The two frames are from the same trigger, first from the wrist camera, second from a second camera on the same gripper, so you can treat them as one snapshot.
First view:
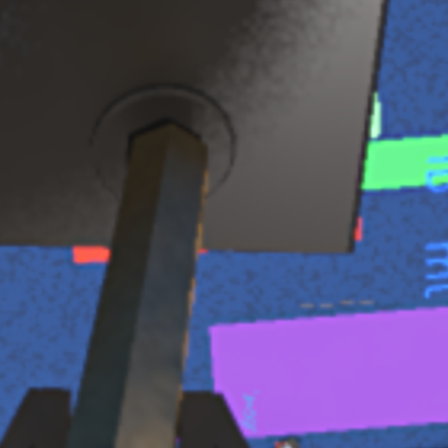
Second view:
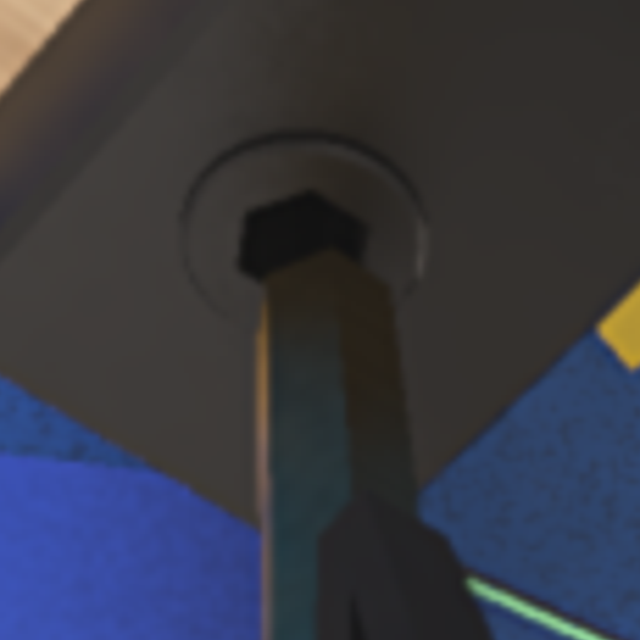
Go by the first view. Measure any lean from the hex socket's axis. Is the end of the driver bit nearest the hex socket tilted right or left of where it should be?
right
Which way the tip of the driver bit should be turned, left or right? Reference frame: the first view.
It should be turned to the left.
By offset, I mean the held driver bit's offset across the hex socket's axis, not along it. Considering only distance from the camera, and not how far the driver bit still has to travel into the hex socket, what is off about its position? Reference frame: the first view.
It is too close to the camera
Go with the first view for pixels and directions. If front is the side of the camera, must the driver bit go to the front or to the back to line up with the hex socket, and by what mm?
To the back, 1.9 mm.
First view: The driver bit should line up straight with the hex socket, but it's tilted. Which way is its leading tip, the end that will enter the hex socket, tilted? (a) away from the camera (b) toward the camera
b
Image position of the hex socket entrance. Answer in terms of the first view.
[163, 153]
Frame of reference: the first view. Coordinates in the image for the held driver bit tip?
[171, 155]
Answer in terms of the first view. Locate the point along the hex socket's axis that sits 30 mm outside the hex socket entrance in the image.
[185, 417]
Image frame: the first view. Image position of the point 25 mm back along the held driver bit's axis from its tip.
[133, 382]
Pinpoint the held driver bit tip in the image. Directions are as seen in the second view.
[324, 308]
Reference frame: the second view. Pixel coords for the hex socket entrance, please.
[302, 248]
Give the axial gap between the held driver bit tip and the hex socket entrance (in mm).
3.0 mm
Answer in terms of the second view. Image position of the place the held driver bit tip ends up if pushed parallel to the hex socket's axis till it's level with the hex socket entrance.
[325, 270]
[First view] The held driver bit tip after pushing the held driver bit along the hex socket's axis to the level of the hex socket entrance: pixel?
[169, 136]
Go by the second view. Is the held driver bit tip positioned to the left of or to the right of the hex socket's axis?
right
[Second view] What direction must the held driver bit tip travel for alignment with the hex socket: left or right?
left
